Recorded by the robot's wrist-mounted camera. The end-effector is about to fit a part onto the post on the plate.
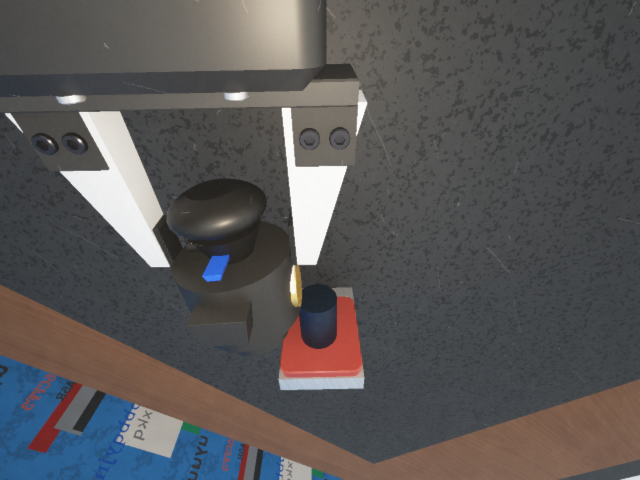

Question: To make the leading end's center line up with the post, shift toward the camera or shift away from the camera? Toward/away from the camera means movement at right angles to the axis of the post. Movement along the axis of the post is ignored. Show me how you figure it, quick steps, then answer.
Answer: Leading end at [258, 329], post at [317, 297]
Gap along the axis ≈ 1.4 mm
Pushed straight on, it lands at [259, 331]
Its miss has a component of 23.4 px toward the camera
Scale that way ≈ 1.51 px/mm
Offset = 23.4 / 1.51 = 15.5 mm
Answer: Away
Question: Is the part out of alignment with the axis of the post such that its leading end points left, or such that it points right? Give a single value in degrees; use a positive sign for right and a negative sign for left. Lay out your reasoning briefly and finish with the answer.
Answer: Leading end at [258, 329]
50 mm back along its center line: [230, 243]
If it were straight, that would be at [238, 243]
The difference has a component of 8.7 px left
At about 2.72 px/mm, that's 8.7 / 2.72 = 3.2 mm
Its rear end leans asin(3.2 / 50) = 4° that way, so its leading end points right
Answer: 4
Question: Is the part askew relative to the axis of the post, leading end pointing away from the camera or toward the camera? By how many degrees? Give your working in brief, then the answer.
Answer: Leading end at [258, 329]
50 mm back along its center line: [230, 243]
If it were straight, that would be at [238, 243]
The difference has a component of 1.0 px away from the camera
At about 1.49 px/mm, that's 1.0 / 1.49 = 0.7 mm
Its rear end leans asin(0.7 / 50) = 1° that way, so its leading end points toward the camera
Answer: Toward, 1 degree
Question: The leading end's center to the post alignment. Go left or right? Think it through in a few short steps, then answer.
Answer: Leading end at [258, 329], post at [317, 297]
Gap along the axis ≈ 1.4 mm
Pushed straight on, it lands at [259, 331]
Its miss has a component of 61.6 px left
Scale that way ≈ 1.99 px/mm
Offset = 61.6 / 1.99 = 31.0 mm
Answer: Right
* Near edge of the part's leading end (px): [259, 356]
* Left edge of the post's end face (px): [297, 301]
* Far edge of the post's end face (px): [313, 284]
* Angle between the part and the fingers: 7 degrees
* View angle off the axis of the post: 44 degrees
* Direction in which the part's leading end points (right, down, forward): [0.10, 0.82, 0.56]
